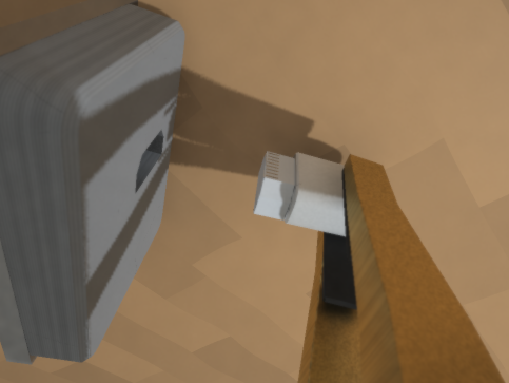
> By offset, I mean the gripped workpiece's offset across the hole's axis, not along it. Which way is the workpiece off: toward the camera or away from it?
Toward the camera, 2 mm.

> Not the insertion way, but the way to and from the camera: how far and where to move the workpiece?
2 mm farther from the camera

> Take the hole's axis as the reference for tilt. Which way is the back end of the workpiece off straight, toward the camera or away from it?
Away from the camera, by 2°.

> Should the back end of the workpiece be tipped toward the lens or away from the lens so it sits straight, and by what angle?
Toward the lens, 2°

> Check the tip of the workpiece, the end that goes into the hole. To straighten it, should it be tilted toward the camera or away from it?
Away from it

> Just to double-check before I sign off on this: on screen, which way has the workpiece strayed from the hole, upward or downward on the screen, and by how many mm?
Upward, 3 mm
